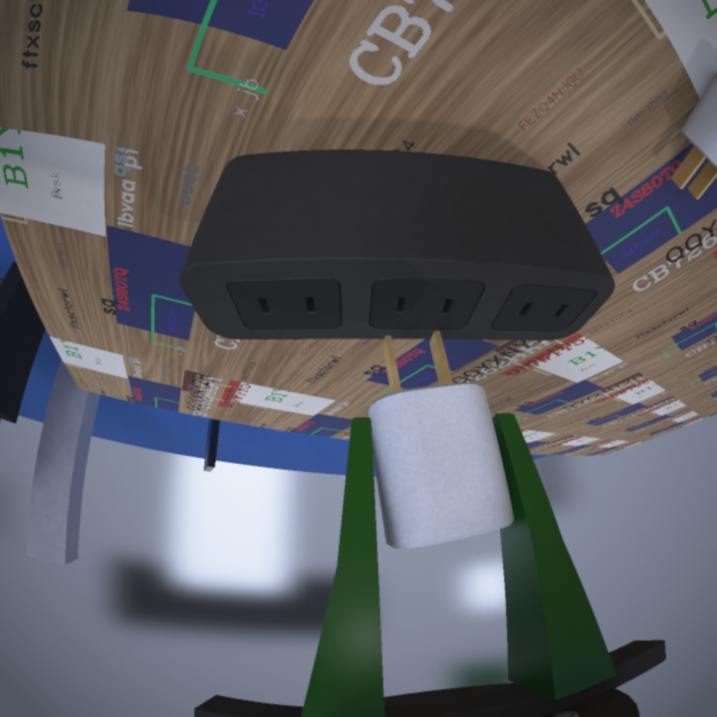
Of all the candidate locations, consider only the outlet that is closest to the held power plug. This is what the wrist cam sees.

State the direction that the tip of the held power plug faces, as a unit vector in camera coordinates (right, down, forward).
[-0.13, -0.88, 0.45]
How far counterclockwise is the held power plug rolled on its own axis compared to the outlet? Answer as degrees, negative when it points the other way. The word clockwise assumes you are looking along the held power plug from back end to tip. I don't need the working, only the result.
0
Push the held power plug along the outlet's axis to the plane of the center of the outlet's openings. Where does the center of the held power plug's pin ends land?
[407, 308]
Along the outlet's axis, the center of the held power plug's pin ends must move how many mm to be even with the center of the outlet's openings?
9.3 mm
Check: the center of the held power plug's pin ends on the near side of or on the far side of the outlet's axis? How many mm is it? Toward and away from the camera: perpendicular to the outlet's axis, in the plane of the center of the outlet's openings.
0.3 mm to the far side
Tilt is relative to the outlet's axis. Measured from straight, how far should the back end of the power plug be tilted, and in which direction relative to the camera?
2°, toward the camera
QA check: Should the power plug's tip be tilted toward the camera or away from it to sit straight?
The tip should be tilted 2° away from the camera.
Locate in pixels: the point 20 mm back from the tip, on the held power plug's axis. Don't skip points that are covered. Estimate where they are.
[426, 411]
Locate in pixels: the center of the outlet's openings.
[424, 306]
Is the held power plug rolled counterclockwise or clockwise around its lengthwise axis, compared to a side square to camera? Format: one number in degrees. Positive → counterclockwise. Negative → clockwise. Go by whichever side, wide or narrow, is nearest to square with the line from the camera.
-14
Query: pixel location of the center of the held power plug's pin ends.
[410, 338]
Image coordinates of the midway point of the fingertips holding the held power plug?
[433, 421]
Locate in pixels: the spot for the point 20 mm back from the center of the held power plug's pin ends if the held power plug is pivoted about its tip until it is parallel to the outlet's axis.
[417, 412]
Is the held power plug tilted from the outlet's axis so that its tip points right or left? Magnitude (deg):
6 deg left
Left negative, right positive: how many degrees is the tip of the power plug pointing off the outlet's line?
-6°
